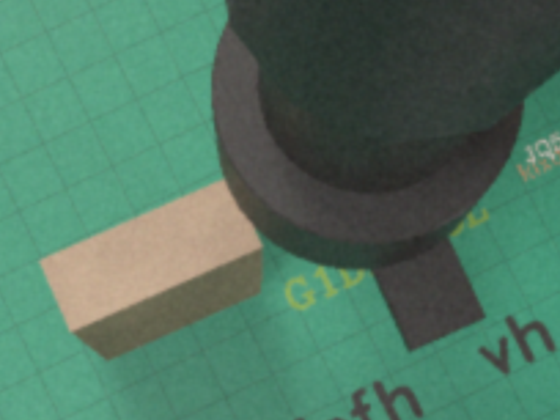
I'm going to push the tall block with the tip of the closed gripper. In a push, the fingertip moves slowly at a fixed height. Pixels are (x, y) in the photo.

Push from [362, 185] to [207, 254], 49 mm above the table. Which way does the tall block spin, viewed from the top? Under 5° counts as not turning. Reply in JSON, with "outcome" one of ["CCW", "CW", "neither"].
{"outcome": "neither"}
